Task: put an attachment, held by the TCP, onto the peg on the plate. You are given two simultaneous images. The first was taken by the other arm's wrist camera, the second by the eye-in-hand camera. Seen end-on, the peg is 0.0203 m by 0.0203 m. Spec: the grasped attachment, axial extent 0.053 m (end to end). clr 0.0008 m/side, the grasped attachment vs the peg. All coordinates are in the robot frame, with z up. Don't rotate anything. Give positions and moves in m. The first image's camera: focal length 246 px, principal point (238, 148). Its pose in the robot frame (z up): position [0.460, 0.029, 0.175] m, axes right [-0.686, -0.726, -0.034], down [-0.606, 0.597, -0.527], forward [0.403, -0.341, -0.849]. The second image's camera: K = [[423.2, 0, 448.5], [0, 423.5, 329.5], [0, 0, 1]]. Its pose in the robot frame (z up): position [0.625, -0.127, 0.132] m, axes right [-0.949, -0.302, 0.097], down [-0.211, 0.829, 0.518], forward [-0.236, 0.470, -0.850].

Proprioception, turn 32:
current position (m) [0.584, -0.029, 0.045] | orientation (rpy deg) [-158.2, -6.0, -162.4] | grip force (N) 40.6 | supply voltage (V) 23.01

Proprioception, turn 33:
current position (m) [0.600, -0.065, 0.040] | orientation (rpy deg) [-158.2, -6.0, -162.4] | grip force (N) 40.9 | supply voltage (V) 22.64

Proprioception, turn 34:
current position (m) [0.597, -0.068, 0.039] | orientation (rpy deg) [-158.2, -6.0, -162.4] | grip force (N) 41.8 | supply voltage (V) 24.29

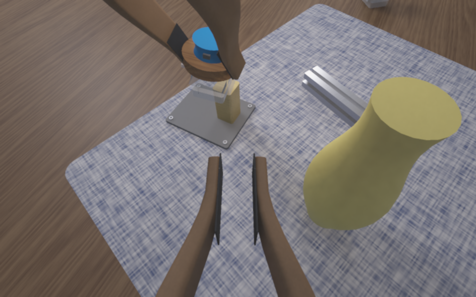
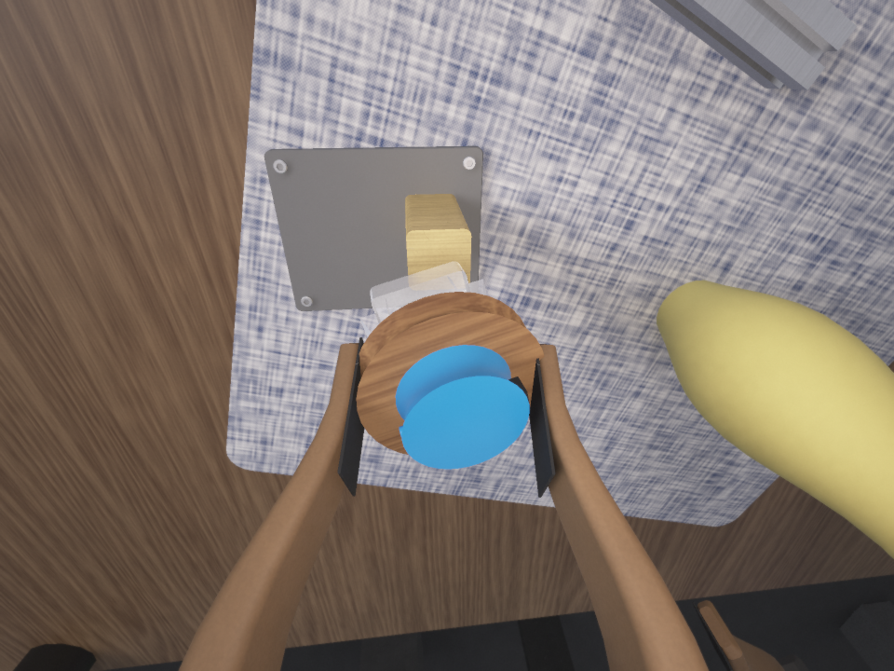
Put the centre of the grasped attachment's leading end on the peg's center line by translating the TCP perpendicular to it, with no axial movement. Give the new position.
[0.597, -0.084, 0.039]

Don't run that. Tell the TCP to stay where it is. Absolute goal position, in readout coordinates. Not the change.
[0.597, -0.068, 0.039]

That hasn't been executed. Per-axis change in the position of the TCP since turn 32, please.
[0.013, -0.039, -0.006]
